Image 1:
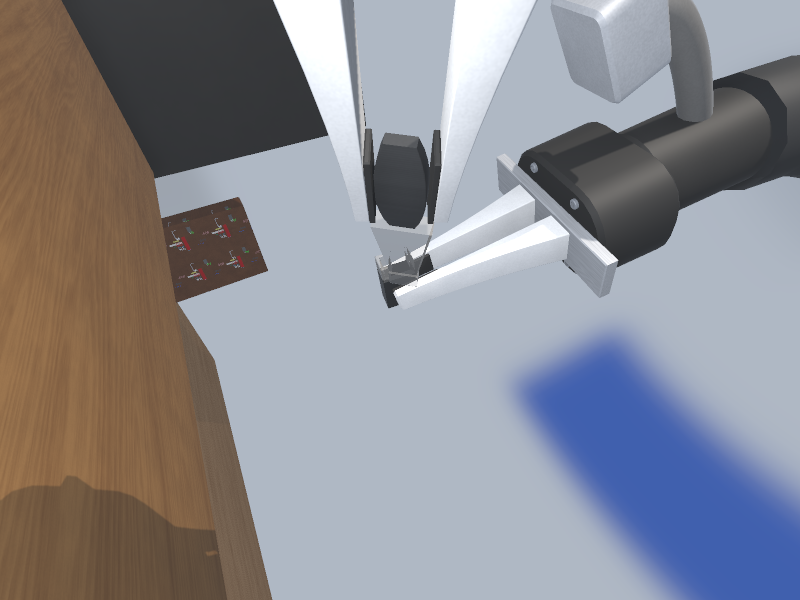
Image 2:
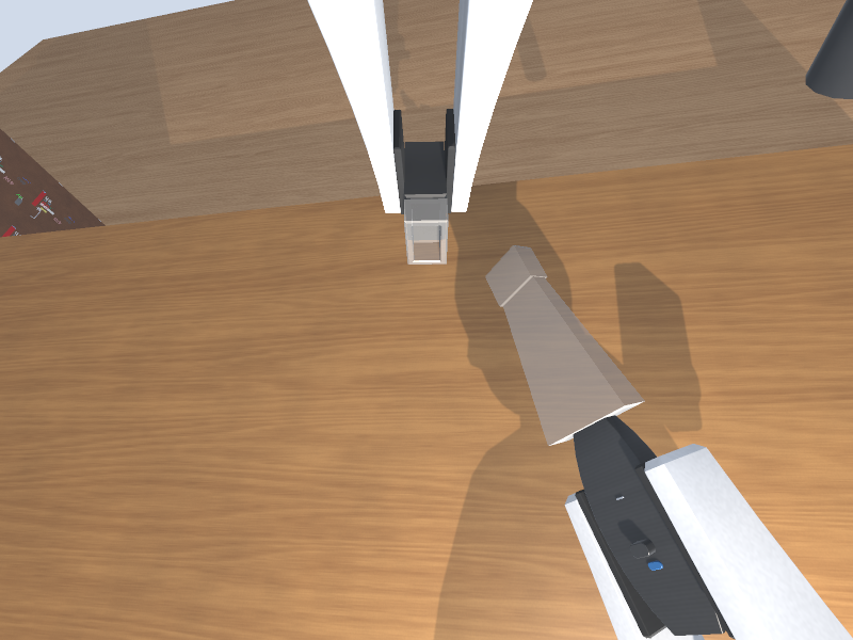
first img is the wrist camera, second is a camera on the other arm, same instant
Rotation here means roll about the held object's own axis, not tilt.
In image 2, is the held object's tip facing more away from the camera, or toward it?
Away
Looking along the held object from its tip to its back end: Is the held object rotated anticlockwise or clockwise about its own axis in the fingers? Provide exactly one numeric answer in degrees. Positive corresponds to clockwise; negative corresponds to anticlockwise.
-9
